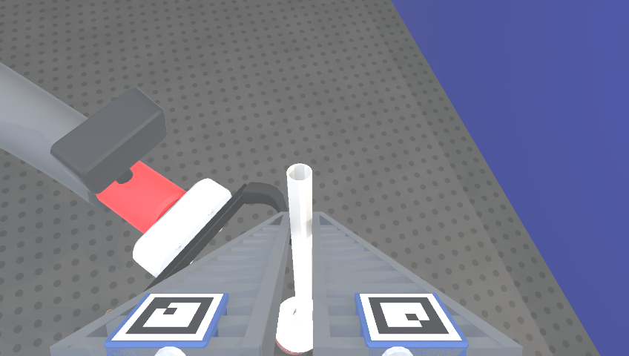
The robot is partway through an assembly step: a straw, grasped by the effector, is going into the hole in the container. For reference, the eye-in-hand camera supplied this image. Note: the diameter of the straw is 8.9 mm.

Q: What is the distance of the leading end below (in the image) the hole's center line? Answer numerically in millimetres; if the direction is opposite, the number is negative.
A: 4.4

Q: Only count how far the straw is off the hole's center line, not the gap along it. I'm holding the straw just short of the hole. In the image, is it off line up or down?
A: down

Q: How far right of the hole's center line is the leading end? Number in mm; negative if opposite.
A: 0.0

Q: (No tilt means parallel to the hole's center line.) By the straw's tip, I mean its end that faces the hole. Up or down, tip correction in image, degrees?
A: Up 16°

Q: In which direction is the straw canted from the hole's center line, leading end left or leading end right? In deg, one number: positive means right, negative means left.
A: 4

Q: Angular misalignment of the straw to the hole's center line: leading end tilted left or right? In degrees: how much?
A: Right, 4°

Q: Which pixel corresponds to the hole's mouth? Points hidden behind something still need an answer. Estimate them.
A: (303, 315)

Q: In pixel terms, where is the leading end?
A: (304, 320)

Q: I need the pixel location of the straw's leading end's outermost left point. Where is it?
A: (297, 320)

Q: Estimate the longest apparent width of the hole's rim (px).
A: 22 px

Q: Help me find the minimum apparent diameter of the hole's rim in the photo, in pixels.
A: 20 px

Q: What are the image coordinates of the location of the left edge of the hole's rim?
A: (292, 315)

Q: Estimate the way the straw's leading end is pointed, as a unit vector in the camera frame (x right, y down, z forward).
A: [0.00, 0.68, 0.73]

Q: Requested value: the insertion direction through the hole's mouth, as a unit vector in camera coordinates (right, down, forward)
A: [-0.08, 0.45, 0.89]

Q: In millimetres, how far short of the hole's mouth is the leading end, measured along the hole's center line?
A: Can't tell exactly when looking along the axis: probably 0 to 17 mm. A side view would help.

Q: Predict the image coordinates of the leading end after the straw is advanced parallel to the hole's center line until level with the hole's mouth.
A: (303, 322)

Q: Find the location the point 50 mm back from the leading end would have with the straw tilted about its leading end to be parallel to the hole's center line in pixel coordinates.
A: (310, 309)
